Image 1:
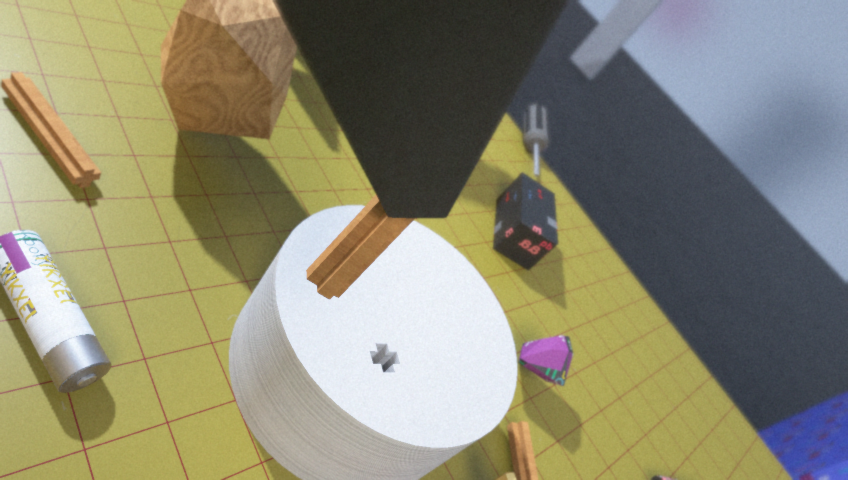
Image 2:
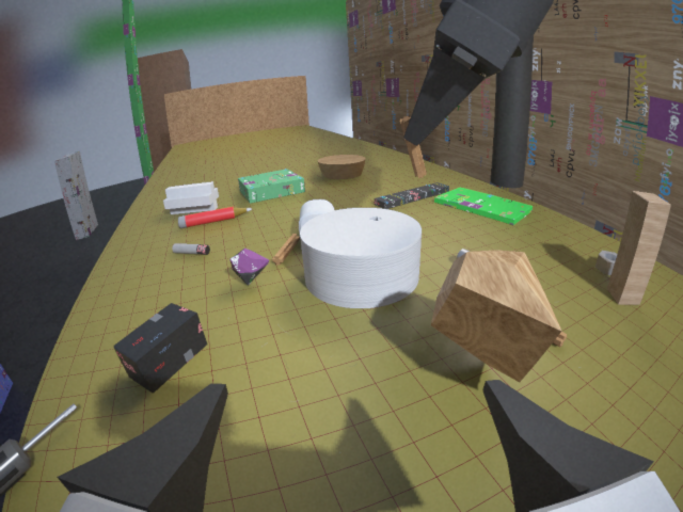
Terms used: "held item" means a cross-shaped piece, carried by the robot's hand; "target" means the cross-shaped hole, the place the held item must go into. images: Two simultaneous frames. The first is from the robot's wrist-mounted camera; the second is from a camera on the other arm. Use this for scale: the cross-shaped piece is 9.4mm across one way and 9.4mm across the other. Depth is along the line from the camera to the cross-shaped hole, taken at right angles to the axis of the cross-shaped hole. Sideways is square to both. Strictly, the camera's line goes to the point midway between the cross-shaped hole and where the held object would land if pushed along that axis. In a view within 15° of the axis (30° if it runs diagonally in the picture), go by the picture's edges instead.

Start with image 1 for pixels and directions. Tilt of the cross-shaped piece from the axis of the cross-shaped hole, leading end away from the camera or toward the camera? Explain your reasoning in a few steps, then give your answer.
If it were straight, the cross-shaped piece would be seen about 44° from end-on
It's seen about 65° from end-on
Its back end leans 65 - 44 = 21° away from the camera, so its leading end points toward the camera
So: toward
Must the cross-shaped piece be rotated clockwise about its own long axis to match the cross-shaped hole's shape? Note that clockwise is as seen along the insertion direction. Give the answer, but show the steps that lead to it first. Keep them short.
Across its leading end, its midline runs from [305, 275] to [337, 294]
Matched to the cross-shaped hole, that would run from [306, 279] to [336, 290]
So it's rolled about 18° clockwise
So: no
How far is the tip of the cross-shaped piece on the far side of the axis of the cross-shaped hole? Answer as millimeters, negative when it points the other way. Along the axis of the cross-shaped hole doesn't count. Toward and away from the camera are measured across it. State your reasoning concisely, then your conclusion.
Image 1: leading end at [321, 284], cross-shaped hole at [385, 357]
Image 2: leading end at [420, 175], cross-shaped hole at [375, 218]
Let g be the gap along the axis, d the offset away from image 1's camera, and s the offset to the right in image 1
s ≈ -25.9 mm
In image 1 it looks 0.9 mm out along the axis: 0.68 g + 0.73 d + 0.08 s = 0.9
In image 2 it looks 35.9 mm out along the axis: 0.93 g - 0.28 d + 0.23 s = 35.9
Solving: g = 36.1 mm, d = -29.6 mm
So: -29.6
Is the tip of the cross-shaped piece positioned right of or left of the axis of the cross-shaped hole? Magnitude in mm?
left, 25.9 mm
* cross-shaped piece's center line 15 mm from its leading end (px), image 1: [363, 240]
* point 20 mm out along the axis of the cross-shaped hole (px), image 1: [418, 324]
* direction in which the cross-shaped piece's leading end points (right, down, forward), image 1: [-0.68, 0.69, 0.25]
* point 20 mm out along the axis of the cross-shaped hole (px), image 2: [375, 195]
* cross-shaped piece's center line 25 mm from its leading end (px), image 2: [414, 148]
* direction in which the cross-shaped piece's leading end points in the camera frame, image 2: [0.34, 0.72, 0.61]
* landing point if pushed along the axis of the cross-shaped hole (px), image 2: [419, 215]
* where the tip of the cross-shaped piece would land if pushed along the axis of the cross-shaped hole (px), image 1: [265, 358]
